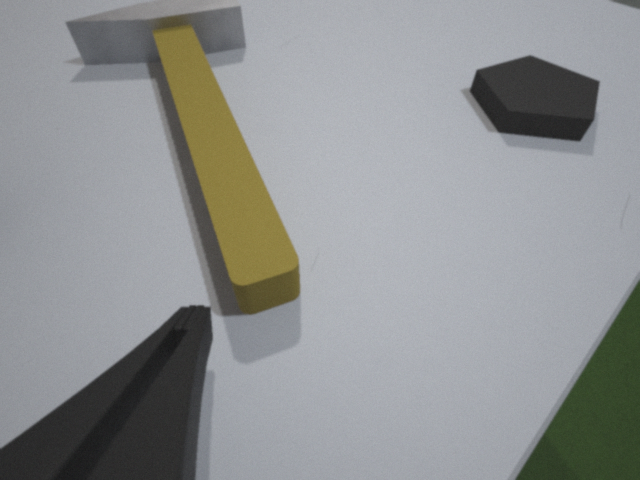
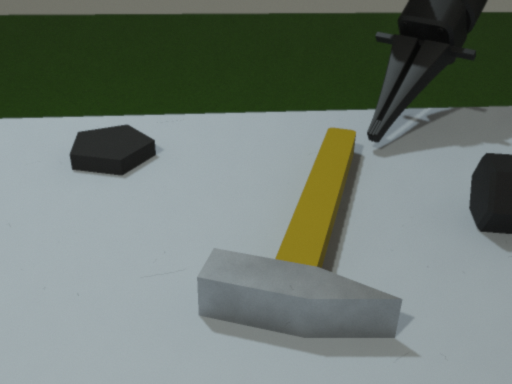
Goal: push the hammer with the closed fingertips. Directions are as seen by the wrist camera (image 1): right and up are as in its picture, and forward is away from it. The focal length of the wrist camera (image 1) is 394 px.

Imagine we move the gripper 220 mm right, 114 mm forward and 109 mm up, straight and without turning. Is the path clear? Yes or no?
No
